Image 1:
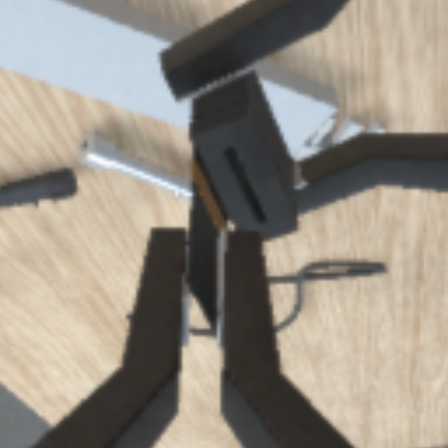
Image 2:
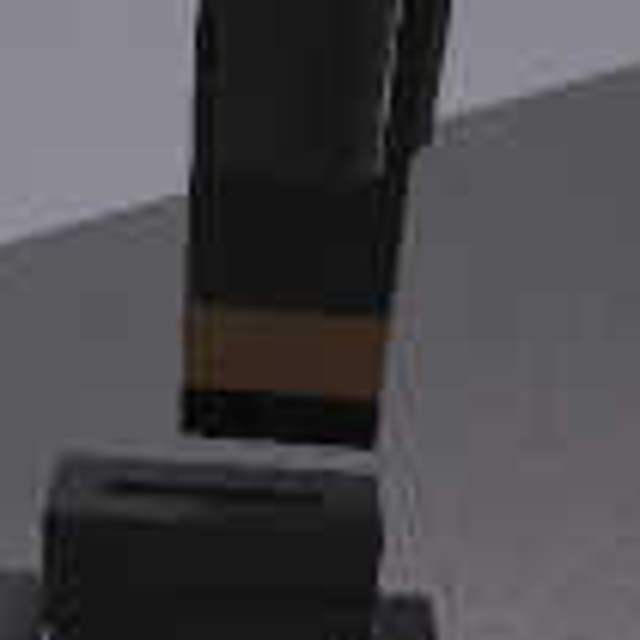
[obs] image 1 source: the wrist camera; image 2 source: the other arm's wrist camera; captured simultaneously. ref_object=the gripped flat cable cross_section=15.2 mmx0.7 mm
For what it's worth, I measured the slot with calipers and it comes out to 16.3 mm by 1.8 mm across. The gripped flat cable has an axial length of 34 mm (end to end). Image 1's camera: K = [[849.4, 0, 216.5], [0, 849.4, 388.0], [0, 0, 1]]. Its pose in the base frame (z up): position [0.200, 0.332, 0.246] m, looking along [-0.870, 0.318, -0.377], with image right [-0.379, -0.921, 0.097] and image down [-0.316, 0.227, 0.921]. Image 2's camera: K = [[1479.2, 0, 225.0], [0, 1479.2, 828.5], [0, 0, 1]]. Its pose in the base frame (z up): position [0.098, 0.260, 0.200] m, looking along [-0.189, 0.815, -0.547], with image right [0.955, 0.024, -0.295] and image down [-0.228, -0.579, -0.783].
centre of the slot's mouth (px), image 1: (246, 186)
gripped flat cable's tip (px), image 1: (211, 183)
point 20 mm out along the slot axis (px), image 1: (248, 260)
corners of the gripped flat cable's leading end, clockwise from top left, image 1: (192, 147), (196, 145), (229, 217), (225, 218)
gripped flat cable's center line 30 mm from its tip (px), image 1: (208, 302)
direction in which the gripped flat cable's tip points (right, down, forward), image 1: [0.01, -0.74, 0.67]
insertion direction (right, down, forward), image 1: [0.01, -0.74, 0.67]
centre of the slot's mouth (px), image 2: (216, 492)
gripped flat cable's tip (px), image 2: (277, 441)
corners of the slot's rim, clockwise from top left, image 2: (109, 480), (322, 493), (323, 504), (107, 490)
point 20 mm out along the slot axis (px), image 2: (232, 217)
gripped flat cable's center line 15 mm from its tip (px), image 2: (294, 241)
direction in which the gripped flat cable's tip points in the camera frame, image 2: [-0.06, 0.79, 0.61]
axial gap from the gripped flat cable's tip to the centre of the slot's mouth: 2.4 mm
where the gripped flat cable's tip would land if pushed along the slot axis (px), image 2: (274, 470)
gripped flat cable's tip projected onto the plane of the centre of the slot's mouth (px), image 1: (211, 175)
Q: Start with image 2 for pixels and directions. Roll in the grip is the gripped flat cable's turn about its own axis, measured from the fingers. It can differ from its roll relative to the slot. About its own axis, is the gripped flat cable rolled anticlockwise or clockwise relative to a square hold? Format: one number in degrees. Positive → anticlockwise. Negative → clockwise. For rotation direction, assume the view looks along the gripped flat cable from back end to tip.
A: 23
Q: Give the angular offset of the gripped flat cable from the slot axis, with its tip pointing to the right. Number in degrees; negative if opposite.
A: 0
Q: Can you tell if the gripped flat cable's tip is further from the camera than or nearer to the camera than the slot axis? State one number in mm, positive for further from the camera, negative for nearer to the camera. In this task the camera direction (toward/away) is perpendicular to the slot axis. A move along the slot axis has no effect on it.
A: 4.8
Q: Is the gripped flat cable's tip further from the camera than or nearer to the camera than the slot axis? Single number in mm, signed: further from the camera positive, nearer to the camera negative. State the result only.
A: 4.8
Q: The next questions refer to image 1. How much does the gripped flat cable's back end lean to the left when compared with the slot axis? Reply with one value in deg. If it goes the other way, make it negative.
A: 0
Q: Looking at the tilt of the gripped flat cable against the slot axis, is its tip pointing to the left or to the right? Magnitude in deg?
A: 0°
